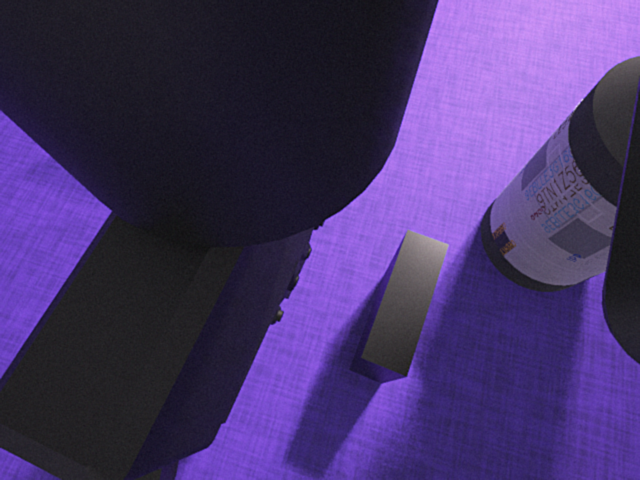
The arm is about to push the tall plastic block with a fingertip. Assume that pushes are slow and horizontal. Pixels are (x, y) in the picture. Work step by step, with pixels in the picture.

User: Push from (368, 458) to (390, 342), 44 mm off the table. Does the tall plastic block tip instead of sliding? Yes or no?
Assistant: Center of mass: (393, 314)
The push is 44 mm up, and the edge of the base is 30 mm past the center of mass.
Tipping takes table friction over about 0.7, and most tables have less.
Answer: No
